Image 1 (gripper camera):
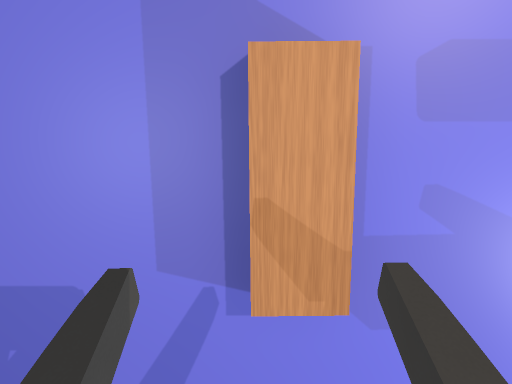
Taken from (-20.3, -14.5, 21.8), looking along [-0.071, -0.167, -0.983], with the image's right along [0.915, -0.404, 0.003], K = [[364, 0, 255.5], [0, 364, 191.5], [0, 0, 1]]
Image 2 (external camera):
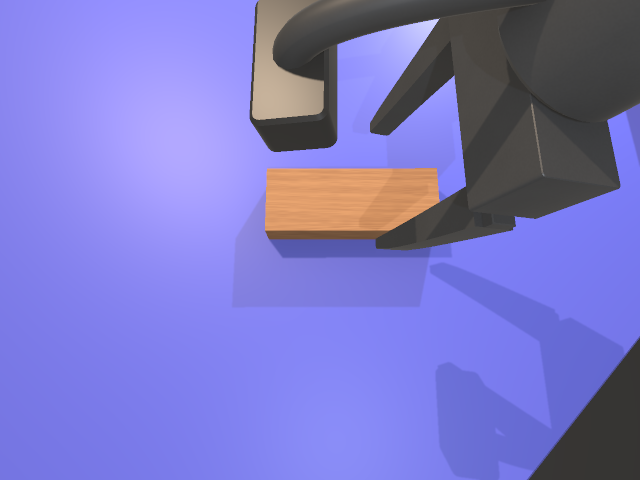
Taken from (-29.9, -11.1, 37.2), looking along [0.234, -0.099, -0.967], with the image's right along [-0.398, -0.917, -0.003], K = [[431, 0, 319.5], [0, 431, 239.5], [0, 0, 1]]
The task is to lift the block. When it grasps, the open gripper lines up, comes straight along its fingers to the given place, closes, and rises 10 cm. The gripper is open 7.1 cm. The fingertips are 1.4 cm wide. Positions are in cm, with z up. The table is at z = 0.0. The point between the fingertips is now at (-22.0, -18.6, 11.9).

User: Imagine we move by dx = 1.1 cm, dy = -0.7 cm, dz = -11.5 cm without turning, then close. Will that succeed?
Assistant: No.

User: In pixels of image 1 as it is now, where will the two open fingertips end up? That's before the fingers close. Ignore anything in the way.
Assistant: (219, 204) and (337, 201)

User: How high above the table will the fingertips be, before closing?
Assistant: 0.4 cm

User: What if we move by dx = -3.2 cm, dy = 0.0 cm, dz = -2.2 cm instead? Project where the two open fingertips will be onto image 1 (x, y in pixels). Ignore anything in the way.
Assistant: (75, 291) and (273, 287)

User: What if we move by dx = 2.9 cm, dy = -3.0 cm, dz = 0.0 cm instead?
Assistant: (269, 332) and (507, 327)
